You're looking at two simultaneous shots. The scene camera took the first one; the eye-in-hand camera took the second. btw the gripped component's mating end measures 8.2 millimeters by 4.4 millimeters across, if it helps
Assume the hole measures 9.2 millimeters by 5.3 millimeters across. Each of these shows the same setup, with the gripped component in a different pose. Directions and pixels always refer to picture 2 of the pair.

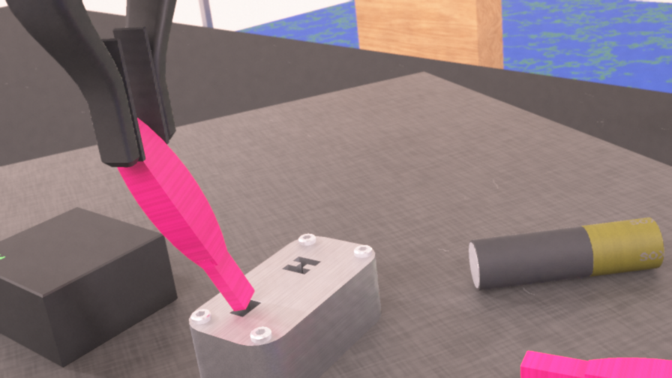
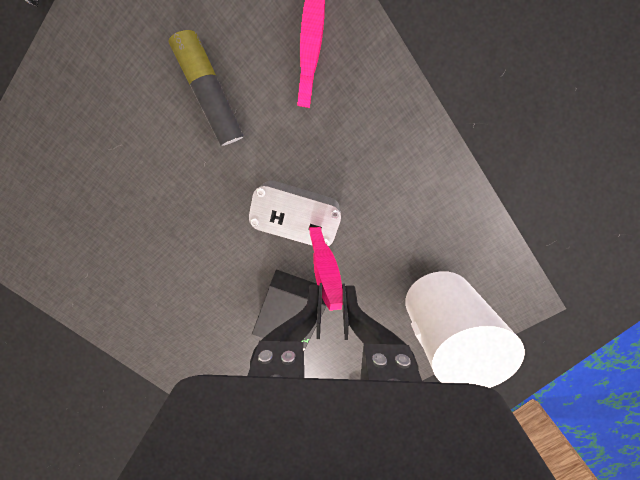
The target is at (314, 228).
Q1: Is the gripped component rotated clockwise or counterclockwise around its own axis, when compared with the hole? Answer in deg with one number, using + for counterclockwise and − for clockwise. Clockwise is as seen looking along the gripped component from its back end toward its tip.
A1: 13.2
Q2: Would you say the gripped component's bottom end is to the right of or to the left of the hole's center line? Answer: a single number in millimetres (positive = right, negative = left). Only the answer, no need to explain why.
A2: 0.0
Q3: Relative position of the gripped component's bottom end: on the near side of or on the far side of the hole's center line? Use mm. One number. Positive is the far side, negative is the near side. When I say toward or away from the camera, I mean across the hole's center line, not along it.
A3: -0.1
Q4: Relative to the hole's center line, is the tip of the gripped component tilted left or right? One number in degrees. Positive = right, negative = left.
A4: -15.3
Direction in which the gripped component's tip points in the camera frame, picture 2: [-0.18, -0.64, 0.74]

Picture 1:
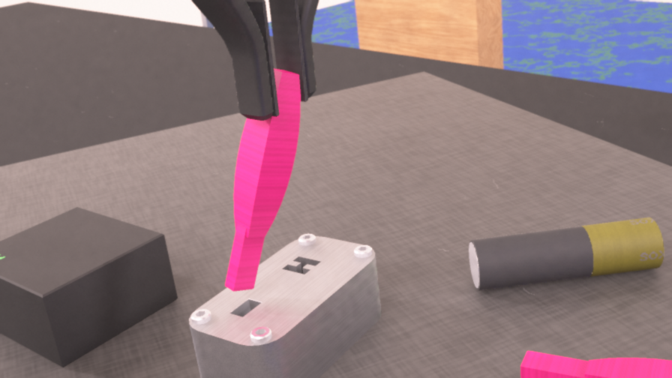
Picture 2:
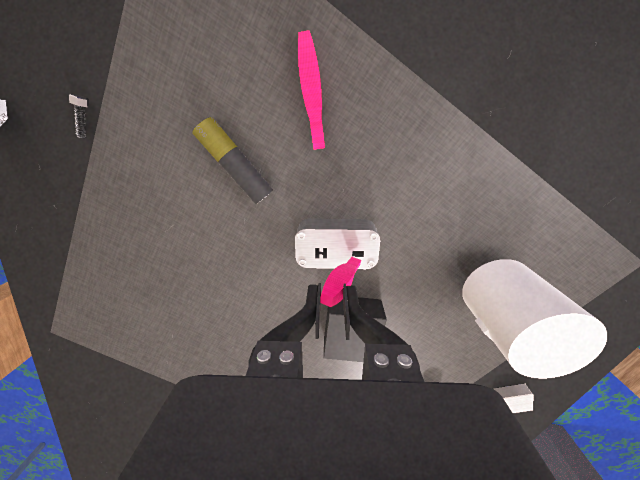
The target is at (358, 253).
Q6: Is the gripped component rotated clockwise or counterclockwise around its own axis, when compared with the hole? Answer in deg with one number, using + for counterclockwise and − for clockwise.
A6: -11.4
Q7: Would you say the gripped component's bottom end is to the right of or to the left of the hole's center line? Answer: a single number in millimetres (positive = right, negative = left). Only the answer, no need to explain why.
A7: -2.5
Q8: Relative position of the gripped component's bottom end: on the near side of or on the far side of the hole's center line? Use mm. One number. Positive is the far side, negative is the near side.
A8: 2.7
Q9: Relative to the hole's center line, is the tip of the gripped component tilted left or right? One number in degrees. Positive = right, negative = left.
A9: 16.1
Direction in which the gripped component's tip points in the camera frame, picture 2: [0.36, -0.23, 0.90]

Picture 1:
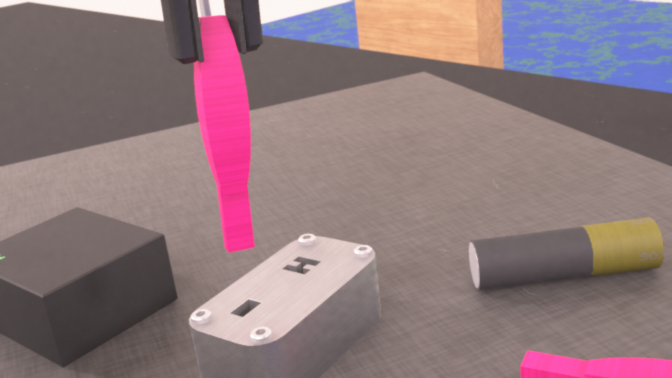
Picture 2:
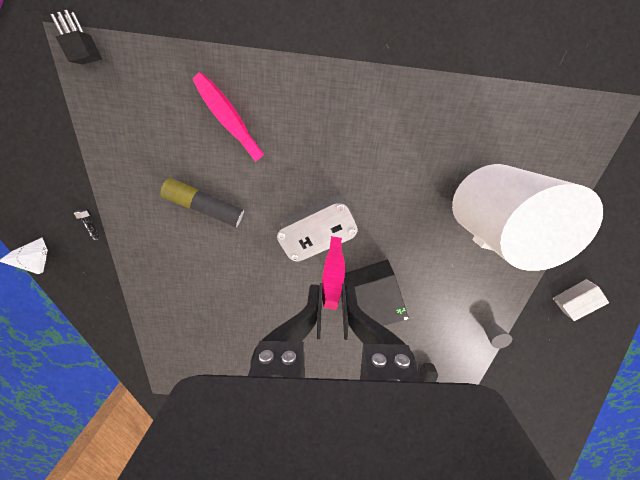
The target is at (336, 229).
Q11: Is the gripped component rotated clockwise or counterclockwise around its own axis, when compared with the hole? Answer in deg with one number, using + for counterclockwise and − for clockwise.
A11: -34.6
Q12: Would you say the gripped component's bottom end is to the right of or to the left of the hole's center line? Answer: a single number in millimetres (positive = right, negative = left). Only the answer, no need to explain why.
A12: -1.2
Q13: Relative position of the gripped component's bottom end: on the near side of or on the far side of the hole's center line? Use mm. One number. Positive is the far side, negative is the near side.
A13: -0.6
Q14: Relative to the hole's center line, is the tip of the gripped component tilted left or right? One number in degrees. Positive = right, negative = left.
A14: 5.5
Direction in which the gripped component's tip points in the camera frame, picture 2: [0.09, -0.52, 0.85]

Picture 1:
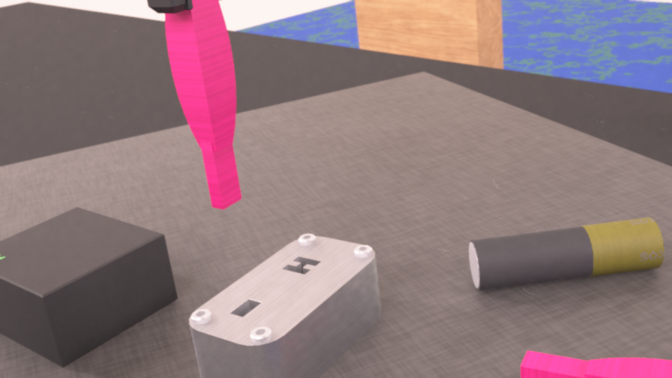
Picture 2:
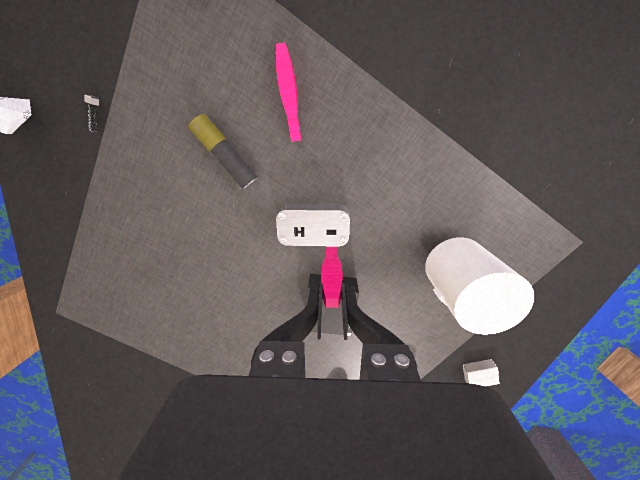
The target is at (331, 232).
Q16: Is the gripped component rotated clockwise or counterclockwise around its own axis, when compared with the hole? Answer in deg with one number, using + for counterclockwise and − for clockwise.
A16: 0.0
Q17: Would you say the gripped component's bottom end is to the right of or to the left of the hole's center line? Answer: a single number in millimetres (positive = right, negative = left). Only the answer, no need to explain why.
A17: 0.0
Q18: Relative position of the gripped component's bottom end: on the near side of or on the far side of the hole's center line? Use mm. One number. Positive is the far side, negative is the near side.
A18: 0.0
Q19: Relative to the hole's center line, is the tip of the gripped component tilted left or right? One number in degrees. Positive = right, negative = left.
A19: 0.0
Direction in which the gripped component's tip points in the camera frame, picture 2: [0.04, -0.39, 0.92]

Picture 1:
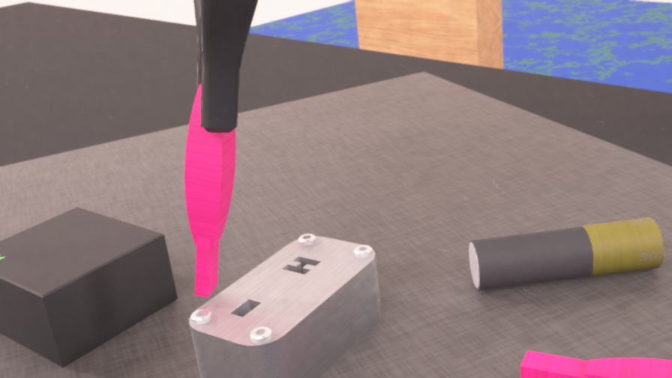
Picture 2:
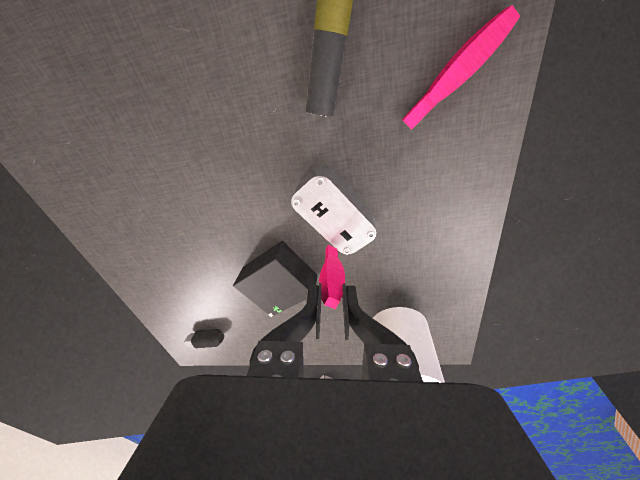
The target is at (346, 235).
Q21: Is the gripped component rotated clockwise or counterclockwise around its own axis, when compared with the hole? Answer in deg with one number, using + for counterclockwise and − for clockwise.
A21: 22.0
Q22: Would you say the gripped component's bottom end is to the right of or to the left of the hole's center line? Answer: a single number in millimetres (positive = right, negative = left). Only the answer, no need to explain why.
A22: -10.5
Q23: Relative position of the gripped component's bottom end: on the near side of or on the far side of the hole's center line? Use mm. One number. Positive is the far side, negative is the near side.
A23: 11.4
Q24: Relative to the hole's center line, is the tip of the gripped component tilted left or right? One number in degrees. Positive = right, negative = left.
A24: -3.5
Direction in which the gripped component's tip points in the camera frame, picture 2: [0.04, -0.39, 0.92]

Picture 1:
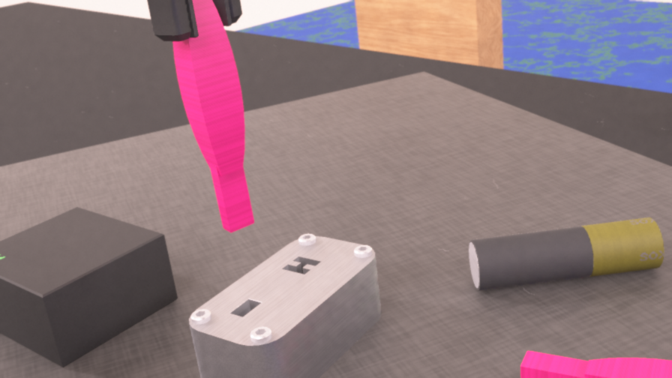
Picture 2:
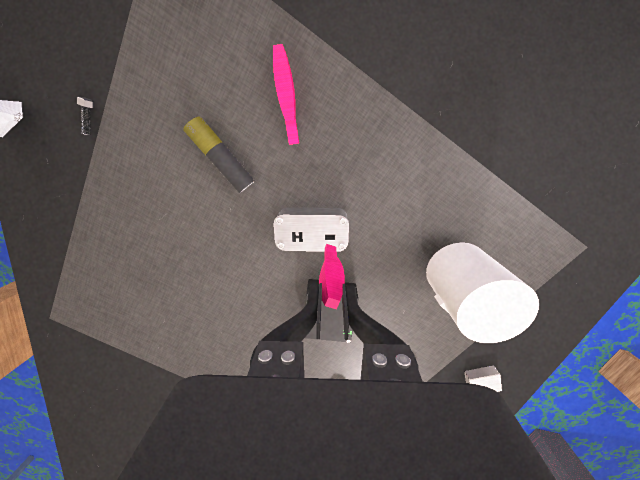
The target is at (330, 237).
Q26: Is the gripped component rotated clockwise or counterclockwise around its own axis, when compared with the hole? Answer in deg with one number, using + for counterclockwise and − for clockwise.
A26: -19.3
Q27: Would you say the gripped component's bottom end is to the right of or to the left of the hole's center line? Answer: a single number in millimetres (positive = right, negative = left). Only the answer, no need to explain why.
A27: 0.2
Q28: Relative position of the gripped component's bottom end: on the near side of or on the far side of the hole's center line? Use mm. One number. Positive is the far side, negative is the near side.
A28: -3.4
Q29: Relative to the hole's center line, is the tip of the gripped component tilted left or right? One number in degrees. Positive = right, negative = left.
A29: -0.9
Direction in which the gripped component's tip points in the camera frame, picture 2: [0.02, -0.41, 0.91]
